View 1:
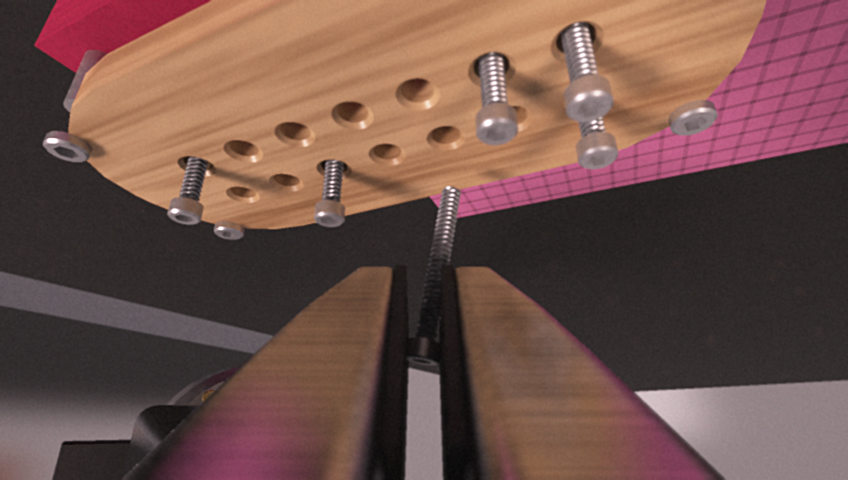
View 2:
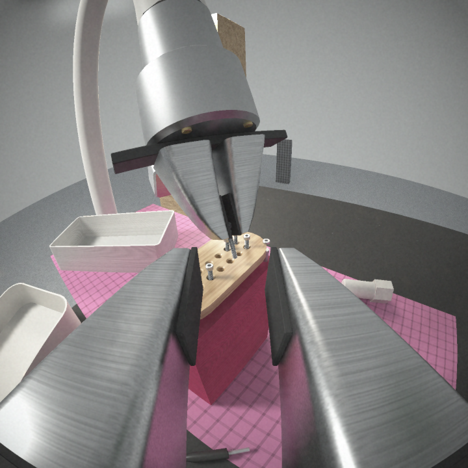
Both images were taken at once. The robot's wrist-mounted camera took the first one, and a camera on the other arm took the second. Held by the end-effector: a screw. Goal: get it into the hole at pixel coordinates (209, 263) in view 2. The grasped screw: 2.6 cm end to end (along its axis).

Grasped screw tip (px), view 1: (451, 190)
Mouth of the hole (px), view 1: (352, 116)
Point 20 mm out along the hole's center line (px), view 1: (341, 250)
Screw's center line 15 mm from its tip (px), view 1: (435, 282)
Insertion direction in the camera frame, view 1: [0.00, -0.91, 0.42]
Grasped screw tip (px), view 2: (235, 257)
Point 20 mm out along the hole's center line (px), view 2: (206, 237)
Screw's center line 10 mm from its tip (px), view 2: (232, 245)
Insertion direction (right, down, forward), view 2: [0.03, 0.85, 0.52]
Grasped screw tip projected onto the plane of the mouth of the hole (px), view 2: (235, 264)
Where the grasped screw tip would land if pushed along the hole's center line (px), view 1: (450, 159)
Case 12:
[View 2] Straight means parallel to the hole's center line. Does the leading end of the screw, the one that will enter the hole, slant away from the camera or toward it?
away
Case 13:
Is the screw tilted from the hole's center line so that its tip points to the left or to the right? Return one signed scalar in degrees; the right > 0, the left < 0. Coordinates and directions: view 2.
9
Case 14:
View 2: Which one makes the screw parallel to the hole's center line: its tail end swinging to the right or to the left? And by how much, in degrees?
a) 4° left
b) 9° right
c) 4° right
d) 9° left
b
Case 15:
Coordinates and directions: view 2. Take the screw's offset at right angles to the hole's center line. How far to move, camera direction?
3.4 mm away from the camera.
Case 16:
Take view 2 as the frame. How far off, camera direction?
3.4 mm too close to the camera.
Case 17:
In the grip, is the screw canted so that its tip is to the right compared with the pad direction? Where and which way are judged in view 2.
Yes
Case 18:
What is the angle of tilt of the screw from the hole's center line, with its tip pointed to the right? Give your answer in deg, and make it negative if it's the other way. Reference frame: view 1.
10
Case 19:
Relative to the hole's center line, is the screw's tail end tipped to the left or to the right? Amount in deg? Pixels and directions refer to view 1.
10° left
